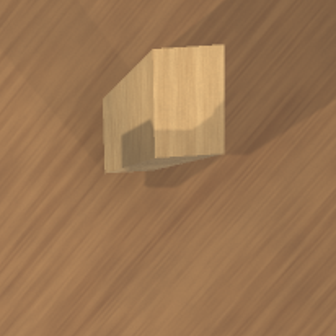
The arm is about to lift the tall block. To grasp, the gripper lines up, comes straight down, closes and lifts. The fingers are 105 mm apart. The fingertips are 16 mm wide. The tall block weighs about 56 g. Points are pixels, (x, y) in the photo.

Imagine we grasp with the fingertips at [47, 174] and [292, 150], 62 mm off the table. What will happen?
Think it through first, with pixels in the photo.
Way in: clear.
The fingers overlap it by 26 mm from their tips.
Width at the pads: 26 mm
Once gripped, the pads press on it head-on.
Weight: about 56 g
Center of mass: [152, 121], 18 mm horizontally from the middle of where it's gripped
The pads can hold that.
Answer: It's held firmly, and lifts cleanly.
